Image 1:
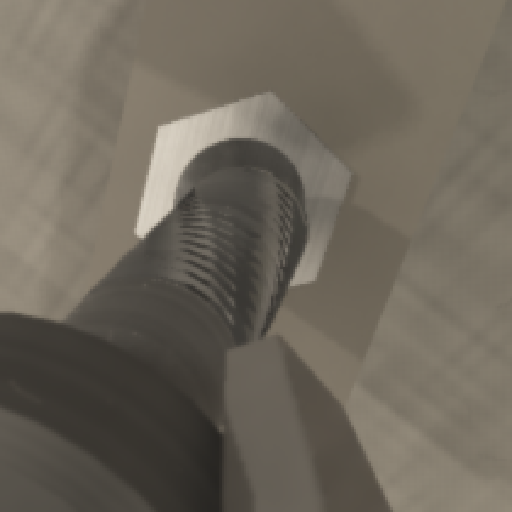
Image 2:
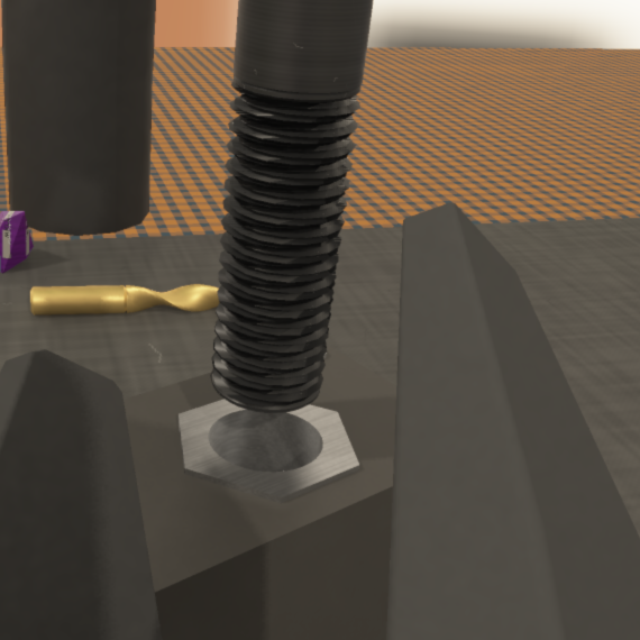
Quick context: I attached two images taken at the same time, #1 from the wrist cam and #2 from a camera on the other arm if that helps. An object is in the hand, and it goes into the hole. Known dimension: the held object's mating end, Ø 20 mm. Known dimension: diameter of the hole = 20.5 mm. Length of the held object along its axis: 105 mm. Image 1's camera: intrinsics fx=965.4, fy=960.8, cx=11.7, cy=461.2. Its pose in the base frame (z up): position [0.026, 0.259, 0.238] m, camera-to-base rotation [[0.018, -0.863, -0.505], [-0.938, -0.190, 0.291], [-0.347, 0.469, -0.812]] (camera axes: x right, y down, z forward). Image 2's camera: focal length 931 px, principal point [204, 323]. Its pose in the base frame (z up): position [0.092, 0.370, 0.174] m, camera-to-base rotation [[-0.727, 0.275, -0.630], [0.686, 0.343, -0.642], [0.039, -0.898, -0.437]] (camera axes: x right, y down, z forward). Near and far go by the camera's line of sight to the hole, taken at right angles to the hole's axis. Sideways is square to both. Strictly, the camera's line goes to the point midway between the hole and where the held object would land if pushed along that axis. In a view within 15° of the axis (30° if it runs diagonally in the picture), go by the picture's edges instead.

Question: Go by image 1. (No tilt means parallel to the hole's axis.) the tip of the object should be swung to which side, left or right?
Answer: left

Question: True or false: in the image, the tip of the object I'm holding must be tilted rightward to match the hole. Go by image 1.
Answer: False

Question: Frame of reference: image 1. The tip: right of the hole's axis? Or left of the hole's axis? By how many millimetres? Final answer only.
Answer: Right, 3 mm
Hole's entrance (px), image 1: [237, 204]
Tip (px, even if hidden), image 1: [241, 231]
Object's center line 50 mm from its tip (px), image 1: [155, 353]
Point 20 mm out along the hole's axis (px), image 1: [215, 240]
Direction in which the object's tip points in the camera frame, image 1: [0.38, -0.46, 0.80]
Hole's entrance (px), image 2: [265, 438]
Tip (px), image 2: [265, 385]
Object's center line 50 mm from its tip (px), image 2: [294, 104]
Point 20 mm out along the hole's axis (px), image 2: [273, 338]
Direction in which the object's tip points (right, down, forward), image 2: [-0.06, 0.89, 0.46]
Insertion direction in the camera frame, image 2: [-0.04, 0.90, 0.44]
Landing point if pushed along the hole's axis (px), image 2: [261, 430]
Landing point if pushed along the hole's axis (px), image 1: [250, 214]
